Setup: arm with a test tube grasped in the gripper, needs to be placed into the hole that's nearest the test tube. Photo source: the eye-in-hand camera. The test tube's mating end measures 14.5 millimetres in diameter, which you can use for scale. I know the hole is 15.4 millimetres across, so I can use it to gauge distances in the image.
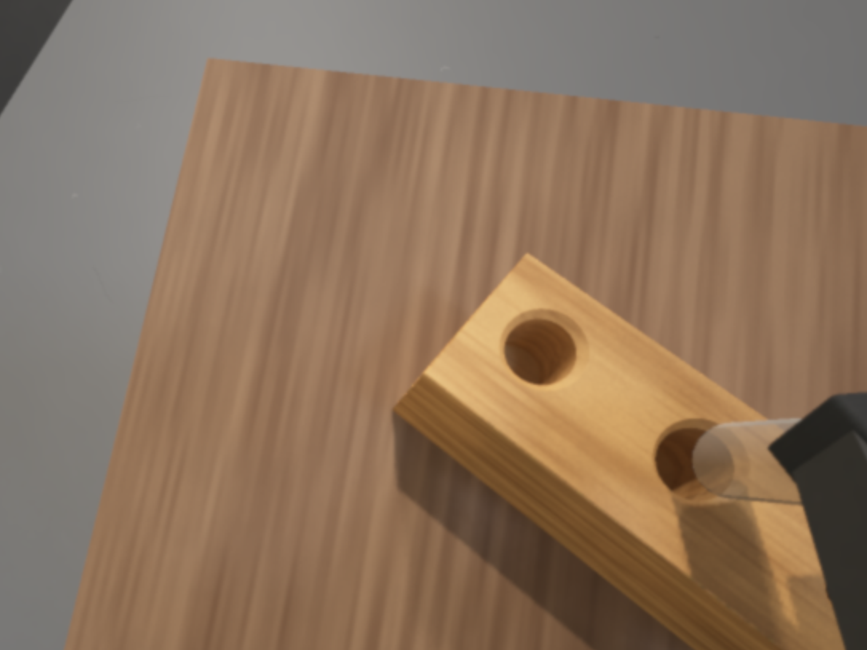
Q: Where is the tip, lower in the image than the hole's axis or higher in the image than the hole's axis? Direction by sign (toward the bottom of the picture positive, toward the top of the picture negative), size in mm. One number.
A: 0.4
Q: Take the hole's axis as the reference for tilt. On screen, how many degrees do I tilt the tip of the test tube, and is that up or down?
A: 8°, down
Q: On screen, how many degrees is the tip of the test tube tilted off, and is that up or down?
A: 8°, up
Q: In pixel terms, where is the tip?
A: [728, 460]
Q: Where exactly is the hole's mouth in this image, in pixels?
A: [700, 462]
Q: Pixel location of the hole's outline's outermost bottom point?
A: [712, 500]
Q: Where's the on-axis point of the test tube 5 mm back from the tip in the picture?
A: [753, 461]
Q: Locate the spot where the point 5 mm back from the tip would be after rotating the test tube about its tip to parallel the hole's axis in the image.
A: [752, 457]
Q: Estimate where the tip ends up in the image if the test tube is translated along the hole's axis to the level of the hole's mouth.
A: [701, 464]
